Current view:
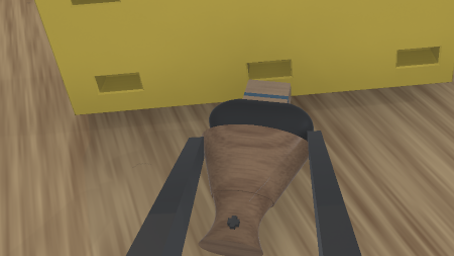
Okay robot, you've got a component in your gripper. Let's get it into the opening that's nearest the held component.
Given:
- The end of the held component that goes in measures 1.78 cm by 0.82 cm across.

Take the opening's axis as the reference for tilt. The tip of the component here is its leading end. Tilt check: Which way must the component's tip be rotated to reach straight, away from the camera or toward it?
The tip must be rotated 8° away from the camera.
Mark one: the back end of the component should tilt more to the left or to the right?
right
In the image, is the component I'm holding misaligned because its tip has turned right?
Yes
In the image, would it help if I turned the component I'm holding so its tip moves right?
No
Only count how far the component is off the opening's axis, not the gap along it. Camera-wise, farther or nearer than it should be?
Farther
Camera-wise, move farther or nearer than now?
Nearer
